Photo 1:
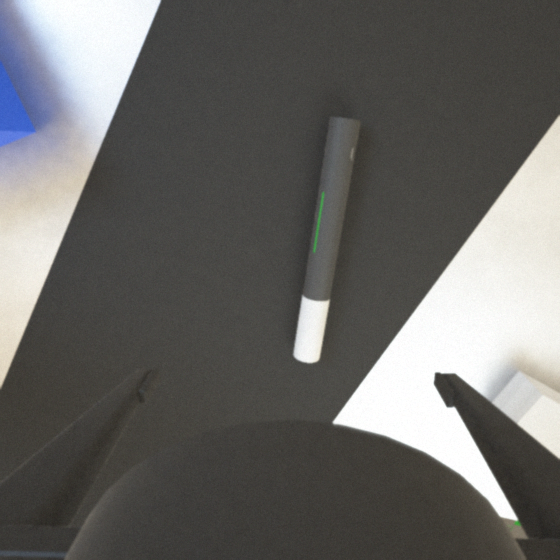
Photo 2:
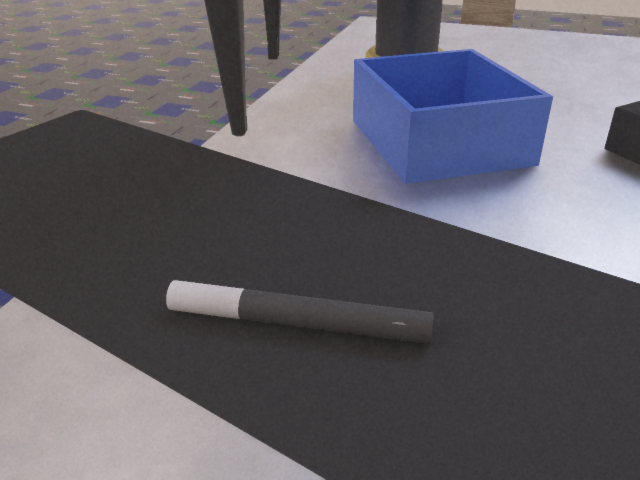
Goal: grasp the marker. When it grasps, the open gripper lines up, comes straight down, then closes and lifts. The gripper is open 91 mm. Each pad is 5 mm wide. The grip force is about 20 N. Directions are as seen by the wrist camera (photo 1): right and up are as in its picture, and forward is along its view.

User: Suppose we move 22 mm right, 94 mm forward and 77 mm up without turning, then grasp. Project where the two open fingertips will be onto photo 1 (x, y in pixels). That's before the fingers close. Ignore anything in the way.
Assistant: (247, 198) and (411, 198)

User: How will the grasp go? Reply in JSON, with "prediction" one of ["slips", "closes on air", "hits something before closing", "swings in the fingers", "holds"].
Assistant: {"prediction": "holds"}

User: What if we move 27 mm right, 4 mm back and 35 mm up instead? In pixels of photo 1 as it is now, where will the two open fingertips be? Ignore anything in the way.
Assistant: (239, 270) and (523, 271)
